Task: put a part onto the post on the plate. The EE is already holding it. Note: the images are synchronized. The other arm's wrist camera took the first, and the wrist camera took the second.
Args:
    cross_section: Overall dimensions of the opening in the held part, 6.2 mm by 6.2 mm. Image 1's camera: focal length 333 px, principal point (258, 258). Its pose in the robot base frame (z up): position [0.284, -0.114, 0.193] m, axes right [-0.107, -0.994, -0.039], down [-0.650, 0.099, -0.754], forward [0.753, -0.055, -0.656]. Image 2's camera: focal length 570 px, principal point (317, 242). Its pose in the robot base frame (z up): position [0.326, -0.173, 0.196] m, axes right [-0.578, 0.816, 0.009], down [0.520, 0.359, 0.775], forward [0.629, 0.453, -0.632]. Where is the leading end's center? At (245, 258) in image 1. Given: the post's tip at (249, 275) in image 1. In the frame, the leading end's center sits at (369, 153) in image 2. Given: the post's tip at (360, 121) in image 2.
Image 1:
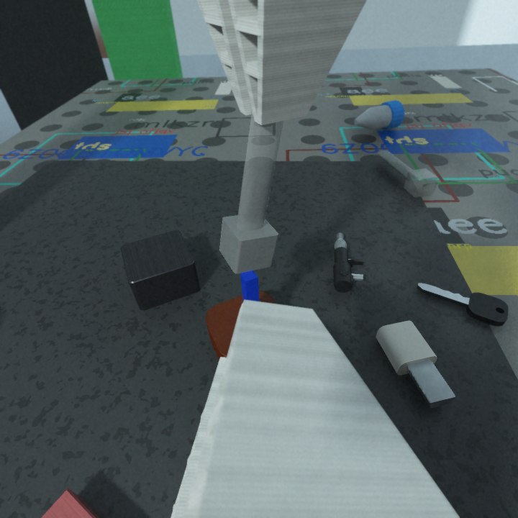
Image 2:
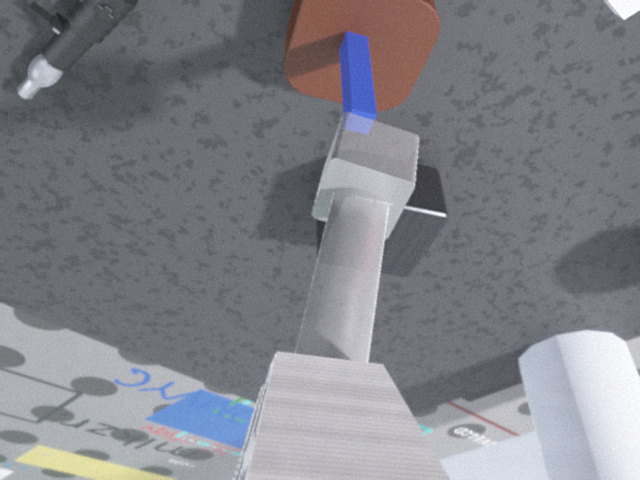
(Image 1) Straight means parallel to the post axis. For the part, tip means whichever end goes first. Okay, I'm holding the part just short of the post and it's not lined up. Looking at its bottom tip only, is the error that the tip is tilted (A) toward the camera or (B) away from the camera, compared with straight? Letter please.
A
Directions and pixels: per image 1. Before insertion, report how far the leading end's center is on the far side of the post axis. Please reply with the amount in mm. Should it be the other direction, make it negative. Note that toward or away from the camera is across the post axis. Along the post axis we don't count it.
-1
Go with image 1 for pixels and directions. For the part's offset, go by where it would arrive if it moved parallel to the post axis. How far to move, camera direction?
1 mm away from the camera.
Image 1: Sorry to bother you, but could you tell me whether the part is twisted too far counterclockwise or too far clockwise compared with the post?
Counterclockwise
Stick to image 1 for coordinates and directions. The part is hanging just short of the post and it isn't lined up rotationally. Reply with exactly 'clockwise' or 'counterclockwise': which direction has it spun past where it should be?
counterclockwise
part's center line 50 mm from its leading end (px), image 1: (265, 132)
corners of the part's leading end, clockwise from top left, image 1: (218, 249), (254, 243), (272, 267), (234, 275)
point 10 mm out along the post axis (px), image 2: (362, 151)
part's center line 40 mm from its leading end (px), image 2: (342, 299)
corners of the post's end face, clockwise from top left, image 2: (352, 108), (376, 114), (367, 134), (344, 128)
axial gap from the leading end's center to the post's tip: 11 mm
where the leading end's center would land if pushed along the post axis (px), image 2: (366, 121)
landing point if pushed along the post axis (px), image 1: (246, 277)
